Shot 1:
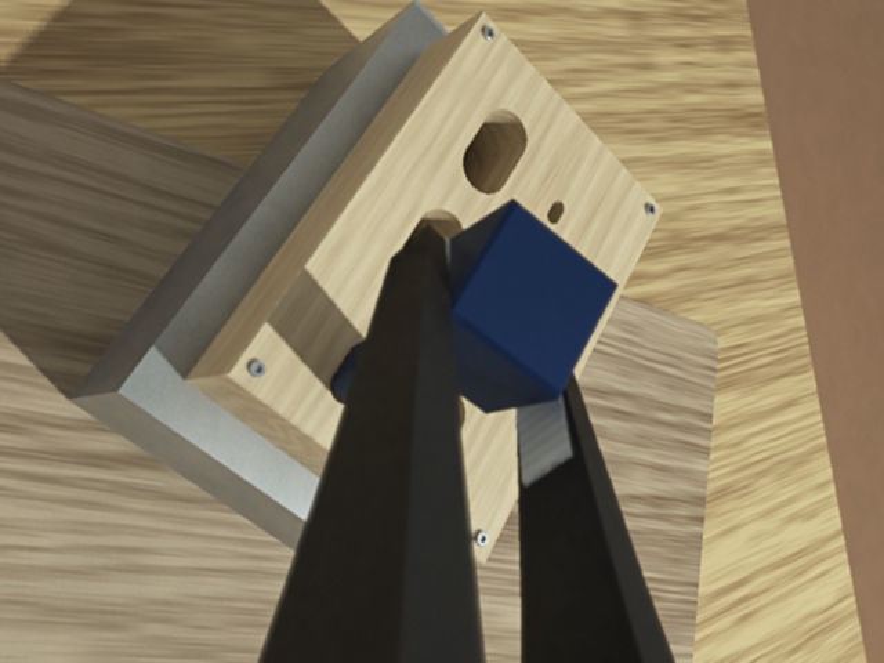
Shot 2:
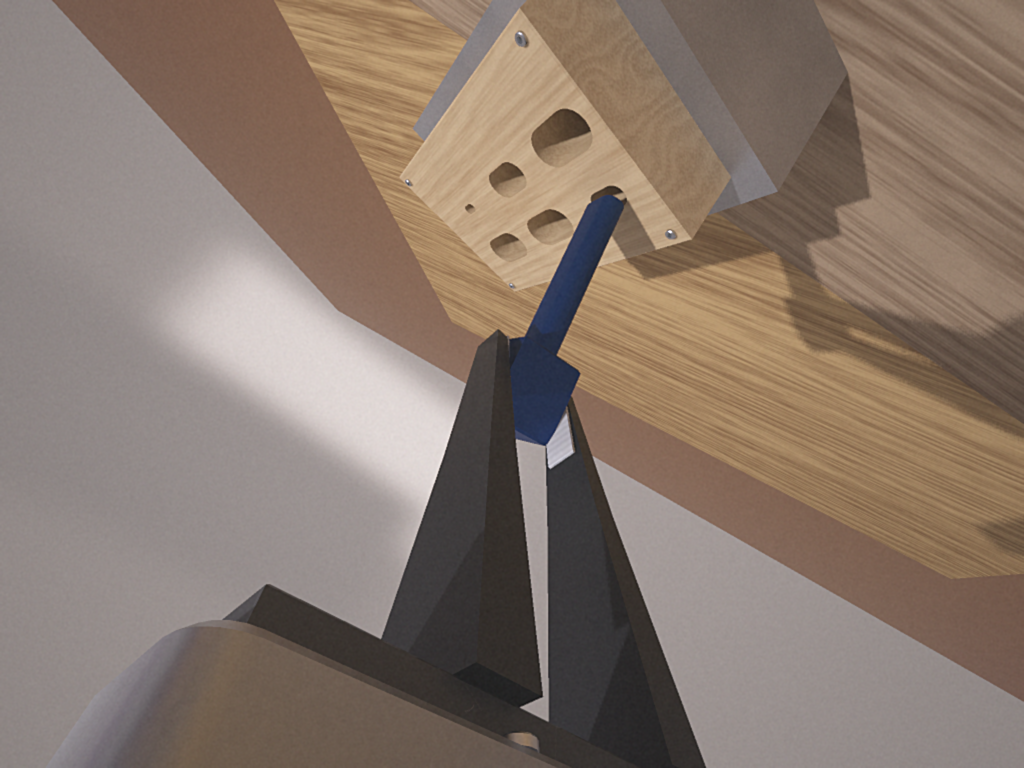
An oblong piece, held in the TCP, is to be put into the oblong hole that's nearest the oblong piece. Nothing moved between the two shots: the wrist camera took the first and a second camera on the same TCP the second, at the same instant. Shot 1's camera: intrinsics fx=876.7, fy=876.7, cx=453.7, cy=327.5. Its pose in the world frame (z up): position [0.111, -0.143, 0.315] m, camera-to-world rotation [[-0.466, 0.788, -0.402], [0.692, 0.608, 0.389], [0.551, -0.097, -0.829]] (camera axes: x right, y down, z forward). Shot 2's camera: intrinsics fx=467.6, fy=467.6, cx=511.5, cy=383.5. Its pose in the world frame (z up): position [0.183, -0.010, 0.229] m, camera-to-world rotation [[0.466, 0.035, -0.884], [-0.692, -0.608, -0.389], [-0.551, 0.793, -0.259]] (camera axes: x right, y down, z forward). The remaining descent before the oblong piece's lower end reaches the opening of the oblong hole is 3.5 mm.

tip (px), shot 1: [358, 371]
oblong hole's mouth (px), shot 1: [354, 374]
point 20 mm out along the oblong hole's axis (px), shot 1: [391, 369]
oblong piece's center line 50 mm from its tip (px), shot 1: [434, 339]
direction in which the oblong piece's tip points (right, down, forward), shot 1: [-0.42, 0.18, 0.89]
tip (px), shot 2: [604, 207]
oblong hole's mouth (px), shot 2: [608, 199]
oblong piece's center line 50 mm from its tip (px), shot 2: [552, 319]
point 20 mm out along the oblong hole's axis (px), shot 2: [581, 236]
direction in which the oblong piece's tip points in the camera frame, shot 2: [0.42, -0.88, 0.21]
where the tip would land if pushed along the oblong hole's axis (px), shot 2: [609, 201]
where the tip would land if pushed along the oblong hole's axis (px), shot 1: [352, 372]
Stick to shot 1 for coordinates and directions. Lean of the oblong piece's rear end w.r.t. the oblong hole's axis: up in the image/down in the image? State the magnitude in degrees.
up, 5 degrees
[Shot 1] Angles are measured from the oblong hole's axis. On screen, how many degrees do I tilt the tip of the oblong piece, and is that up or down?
5°, up
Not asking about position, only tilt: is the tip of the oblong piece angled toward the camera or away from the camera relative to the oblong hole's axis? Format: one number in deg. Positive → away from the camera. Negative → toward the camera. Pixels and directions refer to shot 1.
+8
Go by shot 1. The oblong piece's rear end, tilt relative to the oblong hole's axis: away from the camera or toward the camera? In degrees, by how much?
toward, 8 degrees
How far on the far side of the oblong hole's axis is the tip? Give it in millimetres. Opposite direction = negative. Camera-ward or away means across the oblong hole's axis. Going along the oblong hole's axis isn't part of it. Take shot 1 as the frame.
-1
